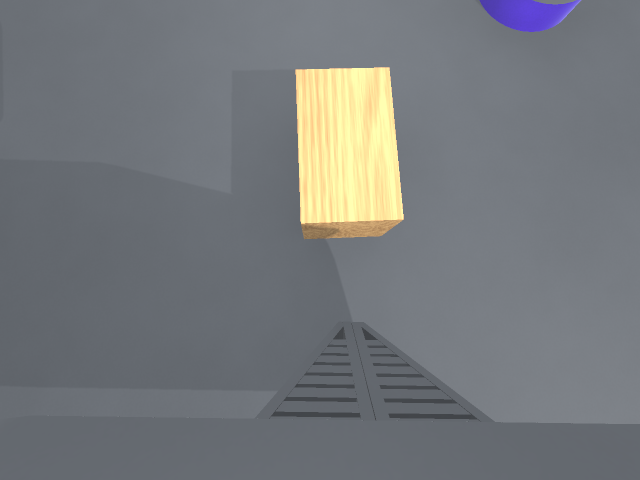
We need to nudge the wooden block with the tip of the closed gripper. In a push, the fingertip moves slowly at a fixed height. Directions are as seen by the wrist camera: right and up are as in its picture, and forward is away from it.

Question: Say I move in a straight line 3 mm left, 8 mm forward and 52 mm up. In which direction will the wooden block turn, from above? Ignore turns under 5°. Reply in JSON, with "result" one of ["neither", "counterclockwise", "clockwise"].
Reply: {"result": "neither"}
